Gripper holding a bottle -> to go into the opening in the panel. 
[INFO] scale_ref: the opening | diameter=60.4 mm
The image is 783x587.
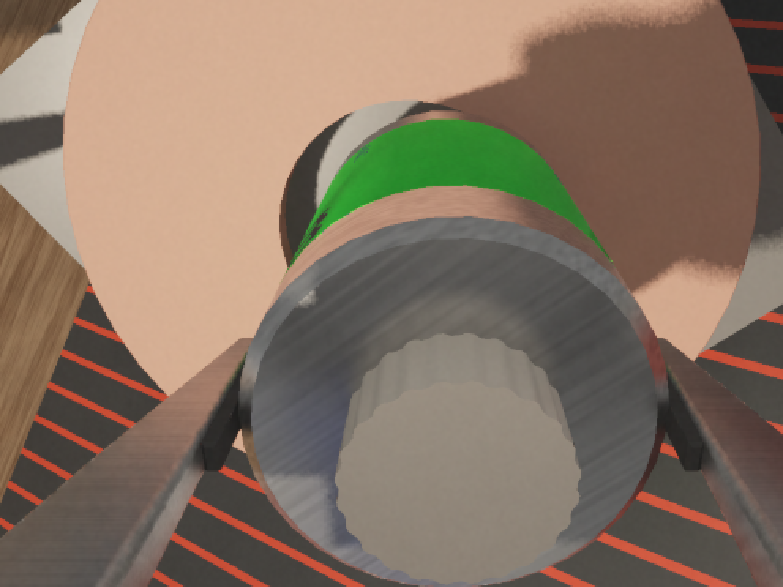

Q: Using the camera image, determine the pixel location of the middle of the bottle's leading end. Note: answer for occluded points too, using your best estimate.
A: x=445, y=234

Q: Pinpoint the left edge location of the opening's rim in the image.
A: x=279, y=223

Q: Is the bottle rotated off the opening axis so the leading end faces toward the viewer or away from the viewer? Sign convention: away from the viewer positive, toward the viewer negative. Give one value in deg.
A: 0

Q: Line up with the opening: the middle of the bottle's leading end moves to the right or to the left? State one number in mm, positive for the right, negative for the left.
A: -8.1

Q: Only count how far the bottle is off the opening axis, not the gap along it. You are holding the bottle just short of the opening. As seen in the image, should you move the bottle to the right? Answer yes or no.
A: No

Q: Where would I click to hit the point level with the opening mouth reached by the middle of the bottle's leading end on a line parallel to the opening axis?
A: x=445, y=228

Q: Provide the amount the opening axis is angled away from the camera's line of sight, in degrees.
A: 18

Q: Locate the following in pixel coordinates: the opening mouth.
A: x=409, y=233

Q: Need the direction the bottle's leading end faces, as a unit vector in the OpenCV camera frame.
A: [-0.02, -0.40, 0.92]

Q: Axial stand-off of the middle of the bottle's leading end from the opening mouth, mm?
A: 4.8 mm

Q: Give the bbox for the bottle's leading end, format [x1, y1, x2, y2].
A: [331, 119, 558, 337]

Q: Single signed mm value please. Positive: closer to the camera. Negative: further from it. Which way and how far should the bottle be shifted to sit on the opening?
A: -1.9

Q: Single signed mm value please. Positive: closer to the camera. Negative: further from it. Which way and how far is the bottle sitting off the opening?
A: 1.9
